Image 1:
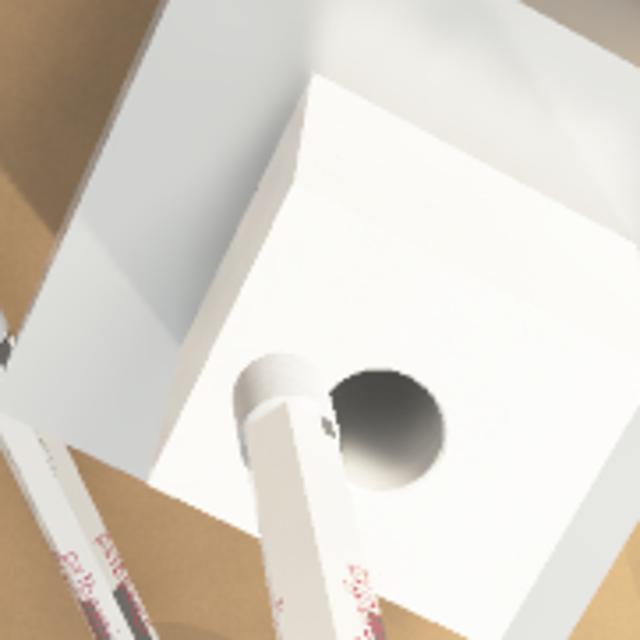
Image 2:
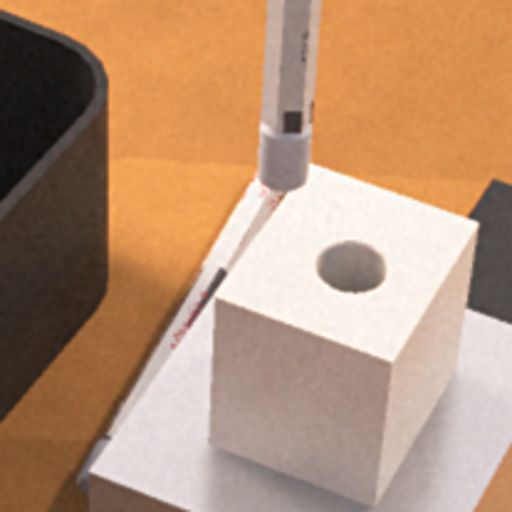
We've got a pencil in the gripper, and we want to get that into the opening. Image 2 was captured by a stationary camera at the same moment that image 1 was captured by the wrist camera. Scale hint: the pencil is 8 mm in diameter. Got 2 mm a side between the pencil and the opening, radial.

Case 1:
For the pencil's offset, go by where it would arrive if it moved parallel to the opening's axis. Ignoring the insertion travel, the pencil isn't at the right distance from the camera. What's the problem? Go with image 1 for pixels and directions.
It's too close to the camera.
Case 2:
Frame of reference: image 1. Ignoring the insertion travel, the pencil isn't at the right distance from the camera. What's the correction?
Move it farther from the camera.
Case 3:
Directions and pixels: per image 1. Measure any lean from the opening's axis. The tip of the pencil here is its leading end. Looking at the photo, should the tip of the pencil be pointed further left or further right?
It should be pointed further right.
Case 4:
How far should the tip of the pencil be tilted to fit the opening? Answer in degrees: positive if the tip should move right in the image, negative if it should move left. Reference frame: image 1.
+8°
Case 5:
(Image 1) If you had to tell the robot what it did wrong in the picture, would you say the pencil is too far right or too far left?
I'd say it's too far left.
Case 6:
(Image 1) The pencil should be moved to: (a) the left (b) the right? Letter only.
b
